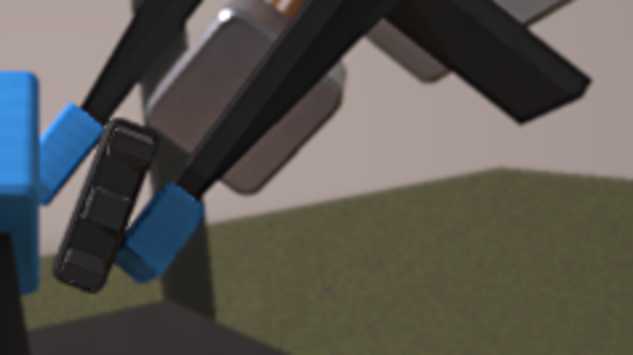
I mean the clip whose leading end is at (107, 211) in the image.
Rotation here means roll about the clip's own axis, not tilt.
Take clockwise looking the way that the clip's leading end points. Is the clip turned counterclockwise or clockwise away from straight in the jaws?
Clockwise
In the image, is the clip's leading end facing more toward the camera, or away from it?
Toward
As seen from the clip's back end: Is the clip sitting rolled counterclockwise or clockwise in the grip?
Clockwise
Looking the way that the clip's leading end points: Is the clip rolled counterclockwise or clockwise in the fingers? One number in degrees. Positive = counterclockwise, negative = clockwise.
-18
